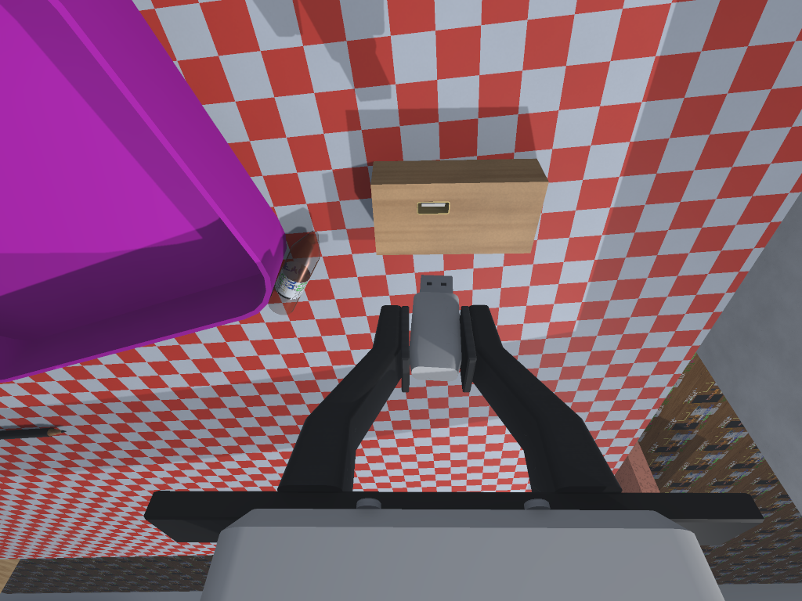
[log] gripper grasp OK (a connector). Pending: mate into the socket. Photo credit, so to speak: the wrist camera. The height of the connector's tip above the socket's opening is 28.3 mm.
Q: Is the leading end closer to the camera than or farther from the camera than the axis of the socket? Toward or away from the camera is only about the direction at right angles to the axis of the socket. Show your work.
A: Leading end at (436, 279), socket at (433, 208)
Gap along the axis ≈ 28.3 mm
Pushed straight in, it lands at (432, 236)
Its miss has a component of 28.0 px farther from the camera
Scale that way ≈ 2.0 px/mm
Offset = 28.0 / 2.0 = 14.0 mm
So: Farther
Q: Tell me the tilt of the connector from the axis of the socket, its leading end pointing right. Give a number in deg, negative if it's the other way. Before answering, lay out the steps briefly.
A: Leading end at (436, 279)
30 mm back along its center line: (435, 334)
If it were straight, that would be at (441, 339)
The difference has a component of 5.4 px left
At about 3.04 px/mm, that's 5.4 / 3.04 = 1.8 mm
Its back end leans asin(1.8 / 30) = 3° that way, so its leading end points right
So: 3
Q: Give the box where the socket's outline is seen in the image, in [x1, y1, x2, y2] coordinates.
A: [417, 202, 449, 213]
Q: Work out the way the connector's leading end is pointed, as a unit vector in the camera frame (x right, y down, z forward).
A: [0.08, -0.64, 0.77]
